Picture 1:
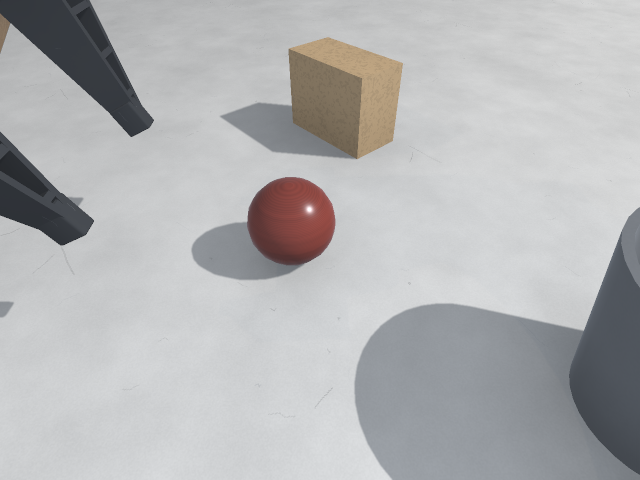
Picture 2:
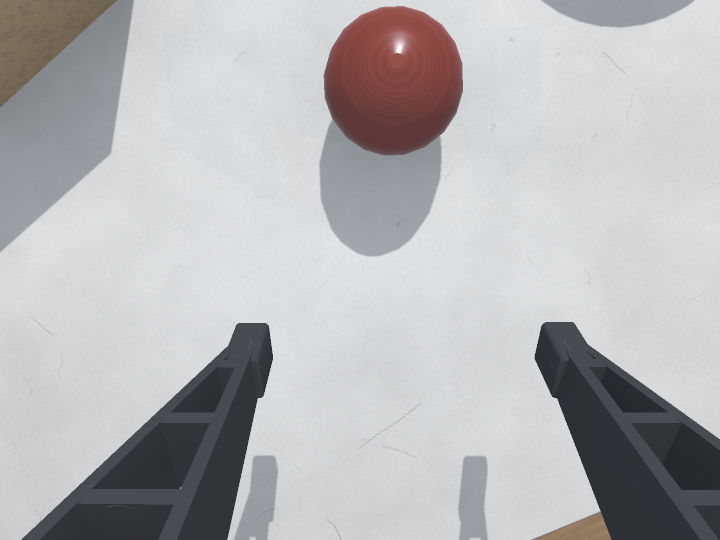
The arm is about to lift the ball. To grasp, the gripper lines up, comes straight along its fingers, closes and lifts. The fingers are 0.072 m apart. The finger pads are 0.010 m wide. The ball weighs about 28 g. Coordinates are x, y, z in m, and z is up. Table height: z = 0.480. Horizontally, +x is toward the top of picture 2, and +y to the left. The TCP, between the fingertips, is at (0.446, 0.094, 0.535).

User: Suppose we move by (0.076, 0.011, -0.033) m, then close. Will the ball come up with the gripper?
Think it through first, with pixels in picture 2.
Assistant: Open fingertips: (253, 89) and (474, 87)
Their height above the table: 0.022 m
Way in: clear.
The fingers overlap it by 0.022 m from their tips.
Width at the pads: 0.044 m
Once gripped, the pads press on it head-on.
Weight: about 28 g
Center of mass: (392, 84)
The pads can hold that.
Answer: Yes.

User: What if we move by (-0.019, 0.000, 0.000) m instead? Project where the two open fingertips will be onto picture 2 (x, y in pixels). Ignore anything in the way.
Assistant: (272, 407) and (534, 407)

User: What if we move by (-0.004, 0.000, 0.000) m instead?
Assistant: (271, 356) and (536, 356)
